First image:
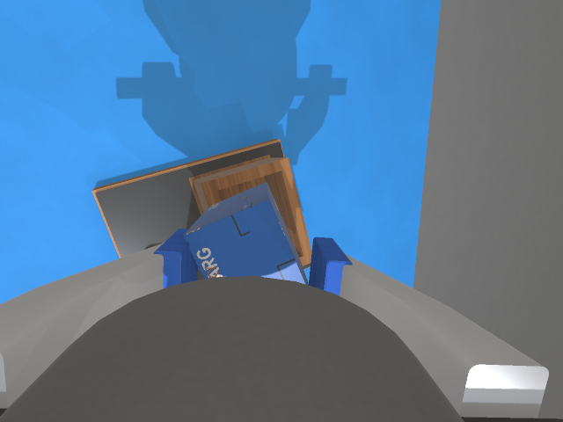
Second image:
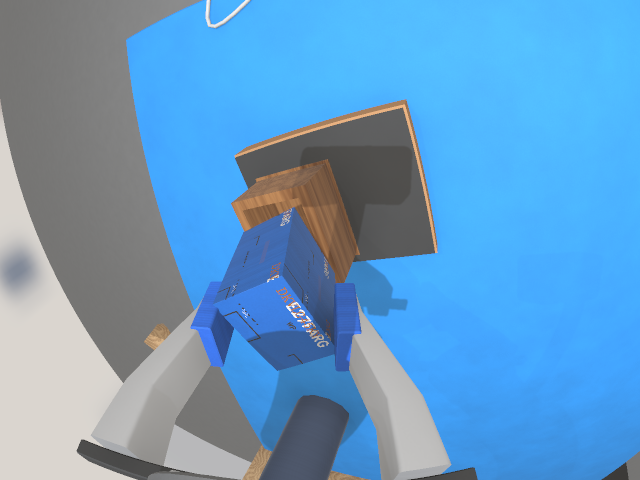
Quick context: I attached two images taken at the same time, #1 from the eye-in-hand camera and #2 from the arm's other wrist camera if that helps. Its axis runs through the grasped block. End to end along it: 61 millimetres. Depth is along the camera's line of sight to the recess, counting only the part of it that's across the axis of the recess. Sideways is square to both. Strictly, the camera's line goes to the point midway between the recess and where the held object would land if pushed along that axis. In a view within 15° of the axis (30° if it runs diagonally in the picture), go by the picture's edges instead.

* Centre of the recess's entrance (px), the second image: (286, 244)

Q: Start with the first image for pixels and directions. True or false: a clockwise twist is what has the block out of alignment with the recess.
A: False

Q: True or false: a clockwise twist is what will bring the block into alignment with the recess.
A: True

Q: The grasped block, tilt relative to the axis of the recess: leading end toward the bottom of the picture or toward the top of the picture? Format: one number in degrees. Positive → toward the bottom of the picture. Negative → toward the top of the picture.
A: -12.5
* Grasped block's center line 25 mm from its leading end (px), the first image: (255, 247)

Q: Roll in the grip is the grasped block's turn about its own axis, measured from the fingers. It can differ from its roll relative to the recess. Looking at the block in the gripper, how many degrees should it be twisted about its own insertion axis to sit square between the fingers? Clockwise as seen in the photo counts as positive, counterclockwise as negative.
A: 27.3°
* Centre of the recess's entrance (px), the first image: (262, 225)
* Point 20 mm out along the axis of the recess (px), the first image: (274, 232)

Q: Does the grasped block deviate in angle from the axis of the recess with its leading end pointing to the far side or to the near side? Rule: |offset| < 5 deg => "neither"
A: Far side
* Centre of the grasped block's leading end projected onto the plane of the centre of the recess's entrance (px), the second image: (297, 243)
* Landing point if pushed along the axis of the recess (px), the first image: (250, 230)
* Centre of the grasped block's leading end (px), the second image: (290, 253)
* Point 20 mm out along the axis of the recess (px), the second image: (272, 263)
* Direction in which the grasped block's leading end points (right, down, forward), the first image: [-0.06, -0.19, 0.98]
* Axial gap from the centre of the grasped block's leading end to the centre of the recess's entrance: 11 mm
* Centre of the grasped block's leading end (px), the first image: (256, 233)
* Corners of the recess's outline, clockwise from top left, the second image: (242, 210), (298, 197), (330, 278), (277, 281)

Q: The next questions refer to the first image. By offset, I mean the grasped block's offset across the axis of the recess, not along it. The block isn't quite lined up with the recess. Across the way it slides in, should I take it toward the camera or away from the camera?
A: away

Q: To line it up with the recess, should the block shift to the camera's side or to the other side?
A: the other side
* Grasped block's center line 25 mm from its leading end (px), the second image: (286, 279)
